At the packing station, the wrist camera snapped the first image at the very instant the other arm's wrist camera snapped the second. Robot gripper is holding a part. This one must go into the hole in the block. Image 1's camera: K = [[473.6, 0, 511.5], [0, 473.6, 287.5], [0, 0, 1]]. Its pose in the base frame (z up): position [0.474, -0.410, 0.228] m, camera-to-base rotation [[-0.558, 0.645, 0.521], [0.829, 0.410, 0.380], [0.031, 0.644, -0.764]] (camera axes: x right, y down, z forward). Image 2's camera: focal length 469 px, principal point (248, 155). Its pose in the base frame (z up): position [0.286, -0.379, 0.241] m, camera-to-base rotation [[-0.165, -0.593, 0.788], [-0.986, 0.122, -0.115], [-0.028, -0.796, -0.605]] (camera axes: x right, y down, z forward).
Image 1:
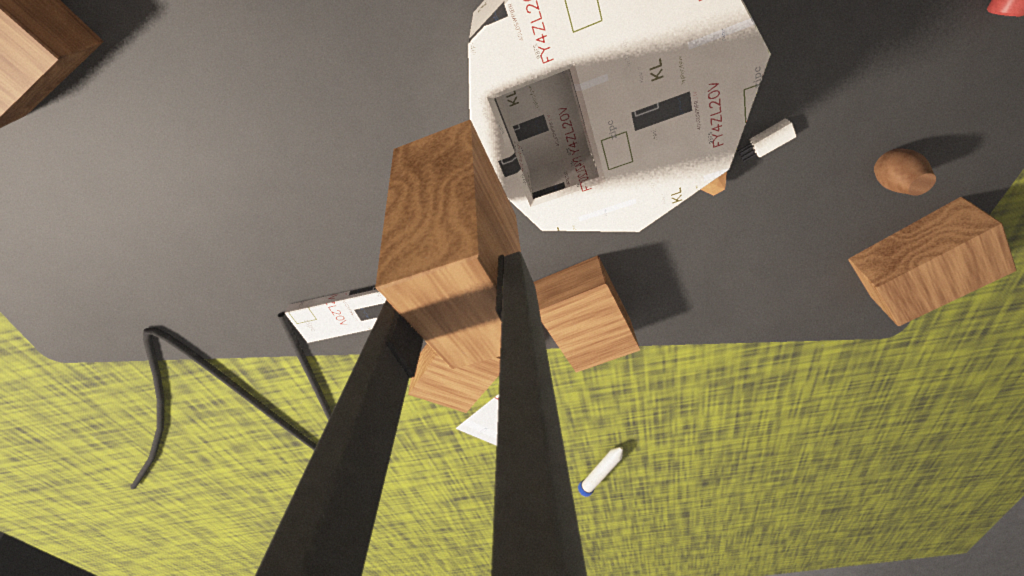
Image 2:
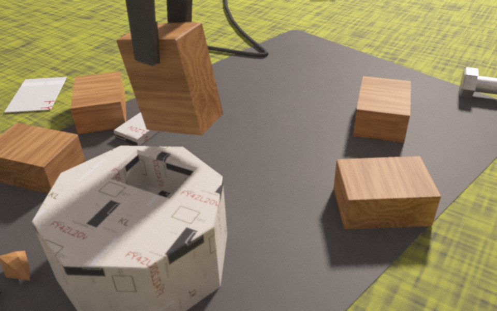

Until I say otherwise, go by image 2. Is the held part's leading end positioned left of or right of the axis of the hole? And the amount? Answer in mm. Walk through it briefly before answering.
Leading end at (185, 122), hole at (152, 172)
Gap along the axis ≈ 18.6 mm
Pushed straight in, it lands at (188, 145)
Its miss has a component of 39.7 px right
Scale that way ≈ 1.54 px/mm
Offset = 39.7 / 1.54 = 25.8 mm
So: Right, 25.8 mm
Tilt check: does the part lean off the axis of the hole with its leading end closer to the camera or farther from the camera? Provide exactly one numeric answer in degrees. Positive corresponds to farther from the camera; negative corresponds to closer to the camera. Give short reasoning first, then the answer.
Leading end at (185, 122)
50 mm back along its center line: (164, 50)
If it were straight, that would be at (175, 51)
The difference has a component of 3.9 px farther from the camera
At about 0.7 px/mm, that's 3.9 / 0.7 = 5.6 mm
Its rear end leans asin(5.6 / 50) = 6° that way, so its leading end points closer to the camera
So: -6
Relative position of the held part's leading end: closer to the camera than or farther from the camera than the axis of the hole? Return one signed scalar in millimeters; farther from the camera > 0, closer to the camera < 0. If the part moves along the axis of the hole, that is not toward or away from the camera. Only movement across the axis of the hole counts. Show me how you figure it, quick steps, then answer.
Image 2: leading end at (185, 122), hole at (152, 172)
Image 1: leading end at (459, 183), hole at (550, 142)
Let g be the gap along the axis, d the offset away from image 2's camera, and s the offset to the right in image 2
s ≈ 25.8 mm
In image 2 it looks 28.3 mm out along the axis: 0.79 g + 0.61 d - 0.03 s = 28.3
In image 1 it looks -34.9 mm across the axis (right is positive): -0.72 d - 0.7 s = -34.9
Solving: g = 18.7 mm, d = 23.4 mm
So: 23.4
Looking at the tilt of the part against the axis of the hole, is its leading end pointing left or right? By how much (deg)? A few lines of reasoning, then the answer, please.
Leading end at (185, 122)
50 mm back along its center line: (164, 50)
If it were straight, that would be at (175, 51)
The difference has a component of 11.0 px left
At about 1.68 px/mm, that's 11.0 / 1.68 = 6.5 mm
Its rear end leans asin(6.5 / 50) = 7° that way, so its leading end points right
So: Right, 7°
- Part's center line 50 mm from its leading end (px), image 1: (462, 288)
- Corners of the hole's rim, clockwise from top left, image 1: (493, 100), (570, 70), (600, 179), (533, 201)
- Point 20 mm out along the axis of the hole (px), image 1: (555, 165)
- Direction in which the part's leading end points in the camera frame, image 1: [-0.09, -0.76, 0.65]
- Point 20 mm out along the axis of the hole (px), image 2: (147, 147)
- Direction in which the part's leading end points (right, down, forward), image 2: [0.18, 0.83, 0.53]
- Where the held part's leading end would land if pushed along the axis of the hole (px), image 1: (461, 160)
